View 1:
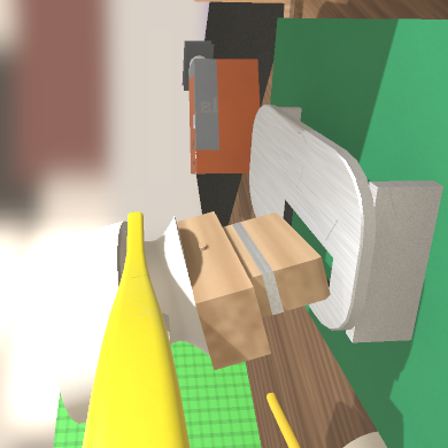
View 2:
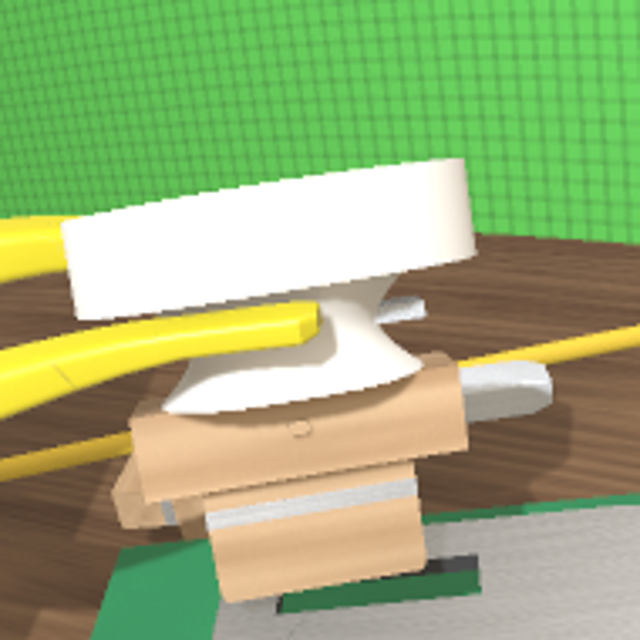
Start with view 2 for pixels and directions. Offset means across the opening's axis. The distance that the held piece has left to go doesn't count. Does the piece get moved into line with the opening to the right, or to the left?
right
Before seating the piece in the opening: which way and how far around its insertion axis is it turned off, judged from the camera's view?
counterclockwise 9.4°
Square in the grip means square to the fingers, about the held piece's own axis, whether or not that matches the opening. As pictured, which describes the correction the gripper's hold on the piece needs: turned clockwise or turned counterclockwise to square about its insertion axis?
It needs to be turned clockwise.
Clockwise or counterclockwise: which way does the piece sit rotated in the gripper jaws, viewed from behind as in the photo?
Counterclockwise
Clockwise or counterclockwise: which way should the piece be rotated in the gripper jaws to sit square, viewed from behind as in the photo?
Clockwise
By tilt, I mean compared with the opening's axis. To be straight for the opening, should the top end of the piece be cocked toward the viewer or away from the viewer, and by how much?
Toward the viewer, 15.8°
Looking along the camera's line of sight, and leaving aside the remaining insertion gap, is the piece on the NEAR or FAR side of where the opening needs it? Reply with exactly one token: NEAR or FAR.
NEAR
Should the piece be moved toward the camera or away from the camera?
away from the camera
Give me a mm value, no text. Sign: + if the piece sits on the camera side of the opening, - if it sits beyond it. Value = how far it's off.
1.7
